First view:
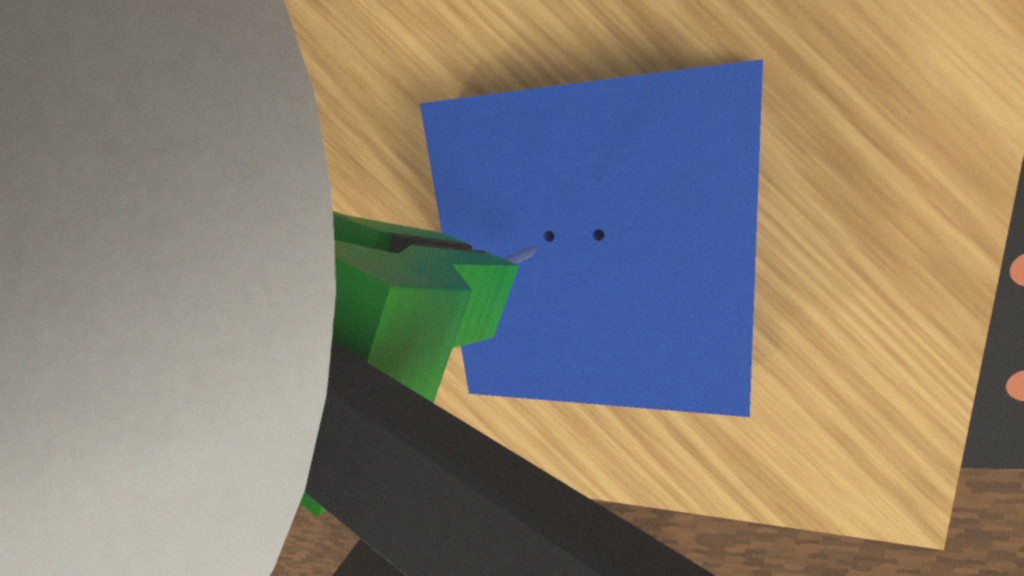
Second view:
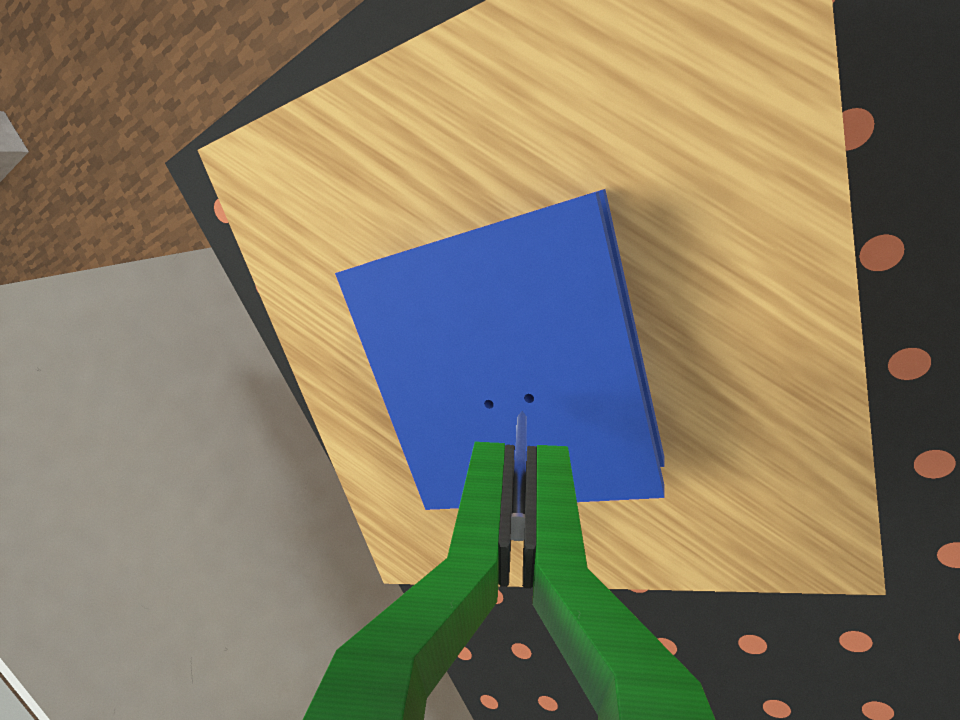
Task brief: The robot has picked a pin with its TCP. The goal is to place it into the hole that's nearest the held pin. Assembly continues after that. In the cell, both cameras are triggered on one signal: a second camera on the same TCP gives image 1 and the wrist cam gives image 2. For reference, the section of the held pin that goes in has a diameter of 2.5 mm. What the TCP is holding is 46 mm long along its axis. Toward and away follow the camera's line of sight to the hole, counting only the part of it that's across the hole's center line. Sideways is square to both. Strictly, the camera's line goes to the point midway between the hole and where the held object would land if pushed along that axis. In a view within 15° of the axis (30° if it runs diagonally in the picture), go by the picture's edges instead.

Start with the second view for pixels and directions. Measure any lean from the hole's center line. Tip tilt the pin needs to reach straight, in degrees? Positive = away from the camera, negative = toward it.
-7°

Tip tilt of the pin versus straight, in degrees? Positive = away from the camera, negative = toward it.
+7°

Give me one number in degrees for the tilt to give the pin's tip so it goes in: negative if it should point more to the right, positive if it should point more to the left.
-12°
